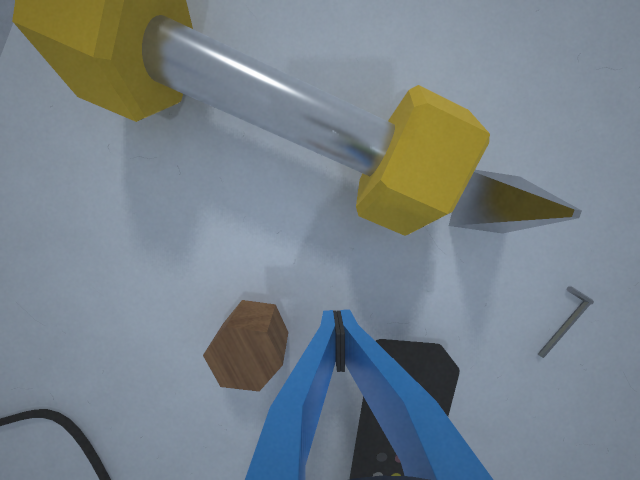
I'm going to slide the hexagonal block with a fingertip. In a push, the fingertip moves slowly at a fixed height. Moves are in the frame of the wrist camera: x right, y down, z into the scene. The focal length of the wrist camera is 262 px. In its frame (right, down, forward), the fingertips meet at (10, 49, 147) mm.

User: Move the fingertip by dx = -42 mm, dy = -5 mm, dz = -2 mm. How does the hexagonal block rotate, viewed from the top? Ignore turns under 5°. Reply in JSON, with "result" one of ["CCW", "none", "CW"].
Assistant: {"result": "CCW"}

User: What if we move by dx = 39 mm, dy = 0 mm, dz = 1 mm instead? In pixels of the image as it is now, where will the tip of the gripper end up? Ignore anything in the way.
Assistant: (405, 326)
